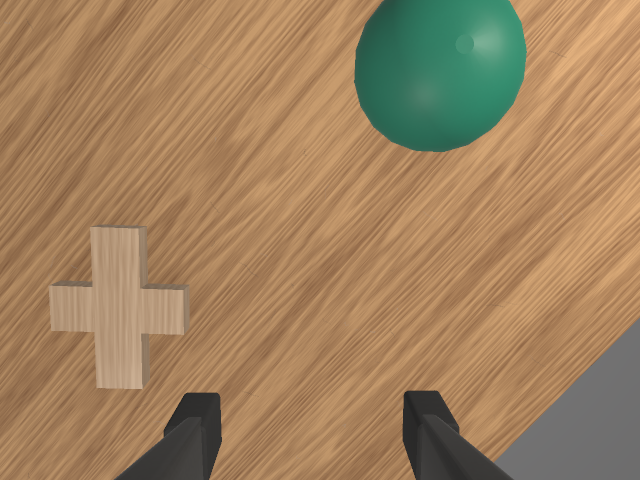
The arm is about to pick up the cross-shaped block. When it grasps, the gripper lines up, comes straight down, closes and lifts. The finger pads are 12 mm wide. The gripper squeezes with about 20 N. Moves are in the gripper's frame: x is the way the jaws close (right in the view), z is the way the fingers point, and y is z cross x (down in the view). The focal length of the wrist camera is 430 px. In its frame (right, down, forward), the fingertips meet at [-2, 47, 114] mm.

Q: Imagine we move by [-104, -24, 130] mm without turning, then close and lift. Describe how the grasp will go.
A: It's held firmly, and lifts cleanly.

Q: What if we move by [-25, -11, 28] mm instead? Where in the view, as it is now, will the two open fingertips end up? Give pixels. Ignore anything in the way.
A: [159, 340] and [308, 339]

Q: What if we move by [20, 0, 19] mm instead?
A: [297, 382] and [452, 381]

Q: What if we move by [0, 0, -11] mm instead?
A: [211, 444] and [412, 442]

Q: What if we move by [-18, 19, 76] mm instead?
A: [216, 363] and [324, 362]

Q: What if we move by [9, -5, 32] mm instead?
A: [266, 349] and [409, 348]

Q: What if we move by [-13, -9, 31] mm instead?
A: [199, 342] and [344, 341]

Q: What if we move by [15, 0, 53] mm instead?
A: [288, 341] and [411, 340]
